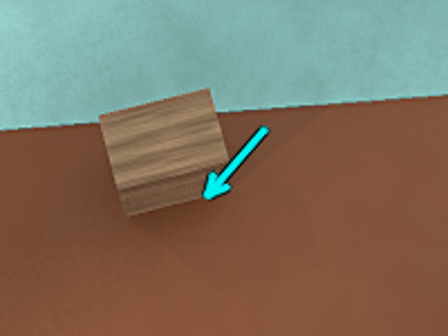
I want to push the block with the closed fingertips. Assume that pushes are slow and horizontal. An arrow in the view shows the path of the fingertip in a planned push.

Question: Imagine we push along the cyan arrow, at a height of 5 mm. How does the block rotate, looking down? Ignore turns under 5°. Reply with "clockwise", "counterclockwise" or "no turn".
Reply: clockwise
